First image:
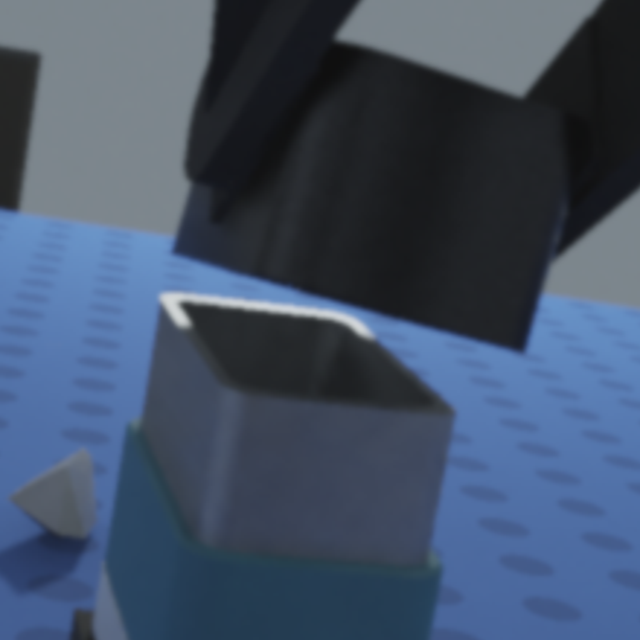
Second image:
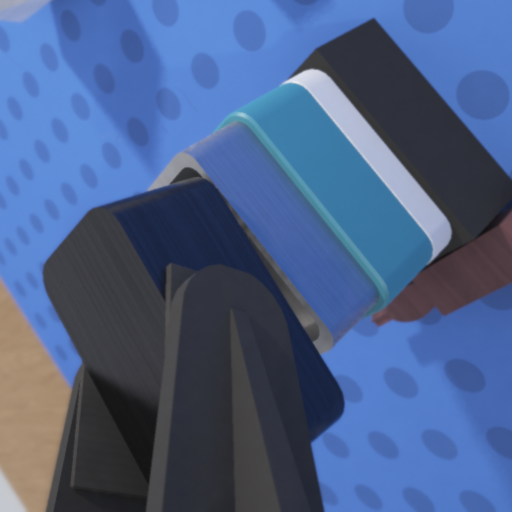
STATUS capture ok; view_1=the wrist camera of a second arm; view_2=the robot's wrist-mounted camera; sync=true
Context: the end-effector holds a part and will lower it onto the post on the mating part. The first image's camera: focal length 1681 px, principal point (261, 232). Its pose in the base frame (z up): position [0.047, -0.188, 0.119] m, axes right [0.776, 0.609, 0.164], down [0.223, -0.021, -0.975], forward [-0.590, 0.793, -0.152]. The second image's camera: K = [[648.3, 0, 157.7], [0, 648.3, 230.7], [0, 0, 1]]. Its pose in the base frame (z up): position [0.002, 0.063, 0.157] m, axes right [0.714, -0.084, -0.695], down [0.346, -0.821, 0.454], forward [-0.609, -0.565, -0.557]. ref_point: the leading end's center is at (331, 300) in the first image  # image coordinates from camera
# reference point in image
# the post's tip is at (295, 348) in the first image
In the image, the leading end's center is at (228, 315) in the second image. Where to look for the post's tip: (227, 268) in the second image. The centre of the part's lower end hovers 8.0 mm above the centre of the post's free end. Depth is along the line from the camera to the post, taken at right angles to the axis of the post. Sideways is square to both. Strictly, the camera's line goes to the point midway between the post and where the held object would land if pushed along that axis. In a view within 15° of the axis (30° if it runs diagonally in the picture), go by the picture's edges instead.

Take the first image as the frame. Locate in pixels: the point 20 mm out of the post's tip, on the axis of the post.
(323, 188)

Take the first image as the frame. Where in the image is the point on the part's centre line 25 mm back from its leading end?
(390, 96)

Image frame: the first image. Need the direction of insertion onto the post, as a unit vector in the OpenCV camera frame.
[-0.16, 0.97, 0.15]

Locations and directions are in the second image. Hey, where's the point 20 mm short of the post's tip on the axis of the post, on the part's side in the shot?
(162, 318)

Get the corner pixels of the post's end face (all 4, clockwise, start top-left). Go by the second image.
(183, 145), (341, 345), (265, 378), (134, 206)

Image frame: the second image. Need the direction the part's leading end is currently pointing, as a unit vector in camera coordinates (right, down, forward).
[0.71, -0.26, 0.66]

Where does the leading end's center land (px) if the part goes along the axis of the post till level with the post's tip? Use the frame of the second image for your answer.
(252, 295)

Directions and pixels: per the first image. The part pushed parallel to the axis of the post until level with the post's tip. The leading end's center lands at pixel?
(320, 365)

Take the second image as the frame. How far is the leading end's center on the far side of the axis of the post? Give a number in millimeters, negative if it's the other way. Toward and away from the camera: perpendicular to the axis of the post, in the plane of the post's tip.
-0.9

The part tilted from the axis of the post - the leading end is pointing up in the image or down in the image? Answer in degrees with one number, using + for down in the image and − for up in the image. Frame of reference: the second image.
8

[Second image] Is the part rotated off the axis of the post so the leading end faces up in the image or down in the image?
Down

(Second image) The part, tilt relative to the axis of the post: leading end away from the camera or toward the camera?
Away

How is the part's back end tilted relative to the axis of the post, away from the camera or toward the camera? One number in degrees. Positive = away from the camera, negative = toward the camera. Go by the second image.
-9

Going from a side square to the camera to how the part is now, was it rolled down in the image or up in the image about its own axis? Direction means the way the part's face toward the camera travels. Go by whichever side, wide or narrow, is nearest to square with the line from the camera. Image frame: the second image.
Up

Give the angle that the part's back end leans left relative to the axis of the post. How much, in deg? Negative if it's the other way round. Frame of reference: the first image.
-6

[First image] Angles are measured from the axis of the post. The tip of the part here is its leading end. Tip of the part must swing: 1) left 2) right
2

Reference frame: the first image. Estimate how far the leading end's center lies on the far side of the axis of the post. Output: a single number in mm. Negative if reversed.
-7.0

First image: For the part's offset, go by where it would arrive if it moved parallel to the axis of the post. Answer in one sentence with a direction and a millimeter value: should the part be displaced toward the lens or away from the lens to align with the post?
It should be displaced 7.0 mm away from the lens.
